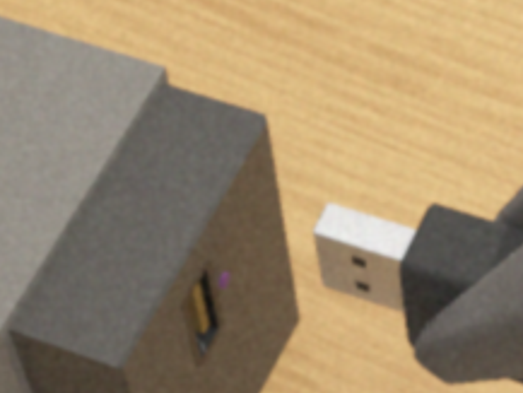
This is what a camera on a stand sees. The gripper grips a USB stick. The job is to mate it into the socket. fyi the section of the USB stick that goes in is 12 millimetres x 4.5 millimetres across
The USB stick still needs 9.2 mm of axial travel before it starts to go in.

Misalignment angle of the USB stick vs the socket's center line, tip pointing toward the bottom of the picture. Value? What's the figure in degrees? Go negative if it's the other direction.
0
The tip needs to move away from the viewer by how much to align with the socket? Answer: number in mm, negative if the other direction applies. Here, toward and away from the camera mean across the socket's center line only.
-6.5
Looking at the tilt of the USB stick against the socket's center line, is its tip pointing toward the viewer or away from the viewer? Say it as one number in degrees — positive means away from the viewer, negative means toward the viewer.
0
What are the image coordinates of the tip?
(324, 245)
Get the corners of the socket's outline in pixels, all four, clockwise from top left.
(205, 267), (219, 327), (200, 360), (186, 301)
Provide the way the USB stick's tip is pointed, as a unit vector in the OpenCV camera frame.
[-0.91, -0.29, 0.30]
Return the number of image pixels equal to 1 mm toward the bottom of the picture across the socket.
8.6
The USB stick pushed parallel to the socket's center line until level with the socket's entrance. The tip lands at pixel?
(254, 222)
